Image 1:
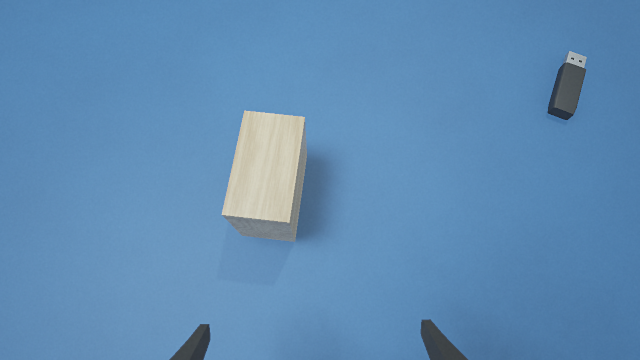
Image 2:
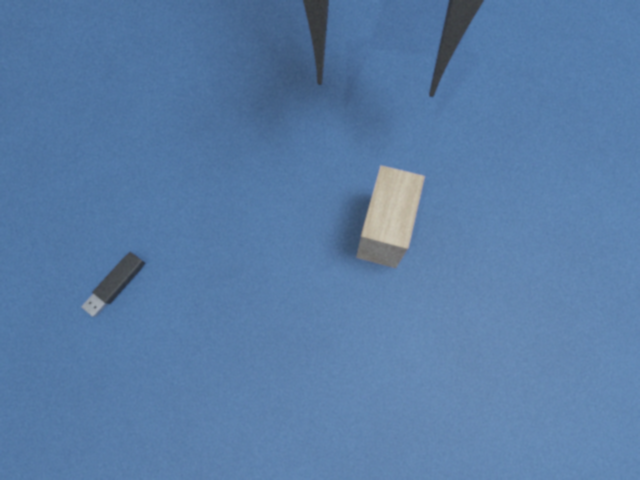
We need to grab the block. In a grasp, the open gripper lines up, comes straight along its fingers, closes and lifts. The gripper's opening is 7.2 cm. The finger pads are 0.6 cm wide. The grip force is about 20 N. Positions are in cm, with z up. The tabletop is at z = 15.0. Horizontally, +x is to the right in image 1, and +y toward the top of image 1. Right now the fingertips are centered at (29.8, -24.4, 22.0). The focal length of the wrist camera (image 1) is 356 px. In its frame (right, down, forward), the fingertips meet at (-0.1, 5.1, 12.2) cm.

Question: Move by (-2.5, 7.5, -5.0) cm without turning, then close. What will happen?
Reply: It's held firmly, and lifts cleanly.

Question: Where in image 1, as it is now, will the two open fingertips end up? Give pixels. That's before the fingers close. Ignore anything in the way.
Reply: (204, 176) and (336, 174)
